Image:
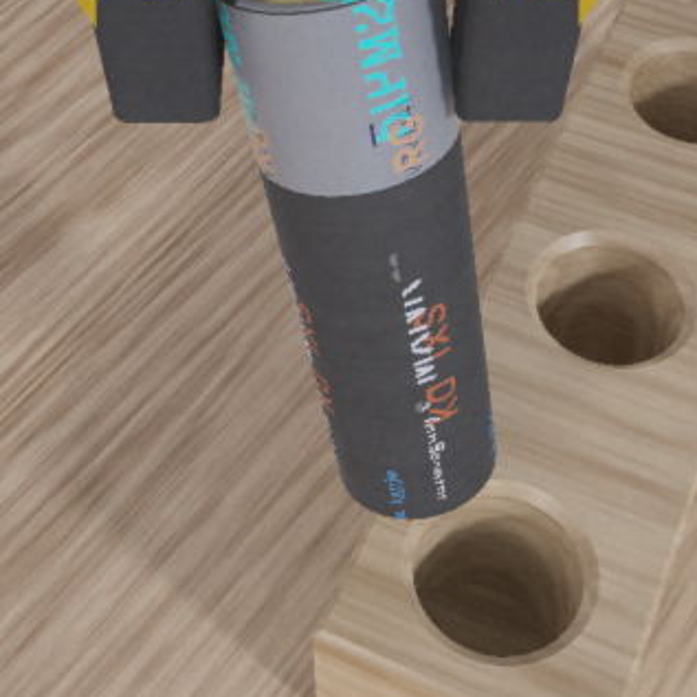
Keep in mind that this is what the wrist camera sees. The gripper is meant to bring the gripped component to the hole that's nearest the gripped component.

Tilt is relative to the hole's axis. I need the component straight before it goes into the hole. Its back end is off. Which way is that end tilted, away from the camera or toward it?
Away from the camera.
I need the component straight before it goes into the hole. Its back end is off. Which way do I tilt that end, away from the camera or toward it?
Toward the camera.
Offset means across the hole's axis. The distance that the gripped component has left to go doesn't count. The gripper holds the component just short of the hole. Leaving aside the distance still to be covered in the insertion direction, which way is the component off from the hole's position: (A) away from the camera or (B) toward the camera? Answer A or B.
A
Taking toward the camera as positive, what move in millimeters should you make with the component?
9.5 mm
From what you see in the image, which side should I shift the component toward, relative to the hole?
The right
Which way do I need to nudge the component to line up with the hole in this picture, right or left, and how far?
Right, 13.7 mm
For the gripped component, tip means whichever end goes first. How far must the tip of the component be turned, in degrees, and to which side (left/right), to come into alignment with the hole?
13 degrees, left
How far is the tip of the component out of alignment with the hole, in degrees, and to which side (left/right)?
13 degrees, right
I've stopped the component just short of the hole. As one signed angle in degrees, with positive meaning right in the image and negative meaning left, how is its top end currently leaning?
-13°
